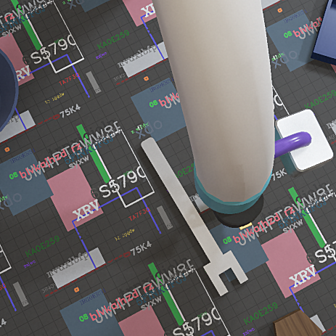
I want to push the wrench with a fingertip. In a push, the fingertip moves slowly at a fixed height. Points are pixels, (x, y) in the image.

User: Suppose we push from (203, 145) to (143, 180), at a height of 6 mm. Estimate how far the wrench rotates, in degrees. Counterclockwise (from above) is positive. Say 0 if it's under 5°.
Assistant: 23
